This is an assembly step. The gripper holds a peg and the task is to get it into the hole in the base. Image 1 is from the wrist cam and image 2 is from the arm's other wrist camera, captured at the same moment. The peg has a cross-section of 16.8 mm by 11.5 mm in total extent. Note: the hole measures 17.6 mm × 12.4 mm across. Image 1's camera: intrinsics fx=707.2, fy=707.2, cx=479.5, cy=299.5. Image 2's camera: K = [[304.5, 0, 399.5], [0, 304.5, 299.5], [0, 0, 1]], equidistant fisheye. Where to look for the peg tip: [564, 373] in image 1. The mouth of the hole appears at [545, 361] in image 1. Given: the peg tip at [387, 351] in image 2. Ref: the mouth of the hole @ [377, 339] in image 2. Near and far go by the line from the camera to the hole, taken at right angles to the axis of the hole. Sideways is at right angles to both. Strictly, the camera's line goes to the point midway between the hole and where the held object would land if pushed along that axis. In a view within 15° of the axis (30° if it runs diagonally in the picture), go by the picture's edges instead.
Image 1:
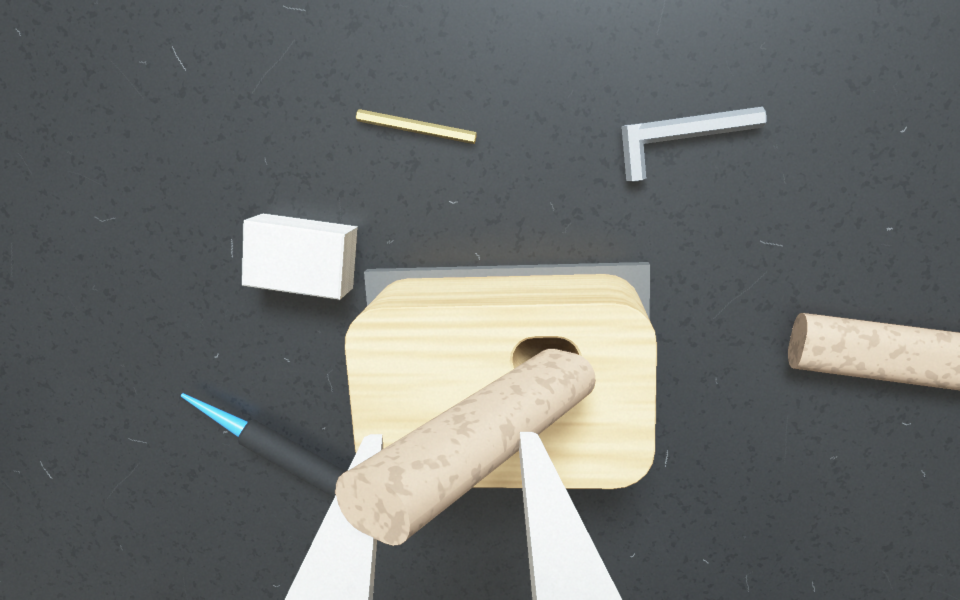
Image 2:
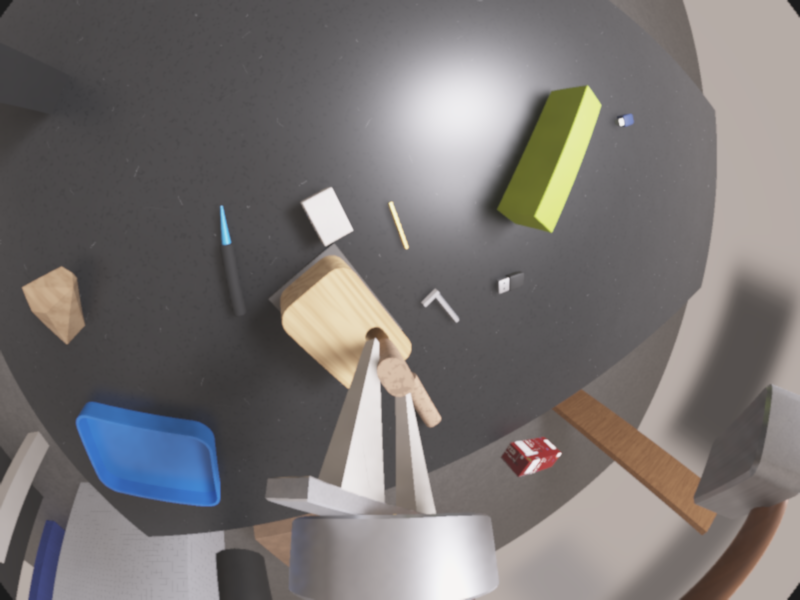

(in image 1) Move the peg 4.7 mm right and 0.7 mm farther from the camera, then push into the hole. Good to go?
Not yet. That move goes the wrong way. Swing the peg's back end 28 degrees right, pivoting on its tip. Roll it 3 degrees counterclockwise, as seen from its back end. Move the peg 4.7 mm left and 0.7 mm farther from the camera. Then slide it straight in.
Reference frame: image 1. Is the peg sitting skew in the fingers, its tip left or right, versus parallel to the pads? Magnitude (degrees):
37 degrees right
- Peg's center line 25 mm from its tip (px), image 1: [510, 410]
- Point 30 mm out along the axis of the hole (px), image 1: [544, 407]
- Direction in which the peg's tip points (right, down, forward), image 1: [0.56, -0.25, 0.79]
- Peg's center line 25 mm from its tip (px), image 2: [389, 358]
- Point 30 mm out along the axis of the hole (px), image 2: [394, 363]
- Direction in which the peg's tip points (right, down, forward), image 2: [-0.09, 0.02, 1.00]
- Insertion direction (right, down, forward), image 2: [-0.38, -0.35, 0.86]
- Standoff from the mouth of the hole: 10.7 mm
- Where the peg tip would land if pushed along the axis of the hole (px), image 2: [381, 343]
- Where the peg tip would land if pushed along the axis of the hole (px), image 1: [564, 358]
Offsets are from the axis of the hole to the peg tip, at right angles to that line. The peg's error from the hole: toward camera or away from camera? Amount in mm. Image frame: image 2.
Away from camera, 4.6 mm.
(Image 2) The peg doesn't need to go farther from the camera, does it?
No, it doesn't.
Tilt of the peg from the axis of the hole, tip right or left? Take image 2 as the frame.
Right
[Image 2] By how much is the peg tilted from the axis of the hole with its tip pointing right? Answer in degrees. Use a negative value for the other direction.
3
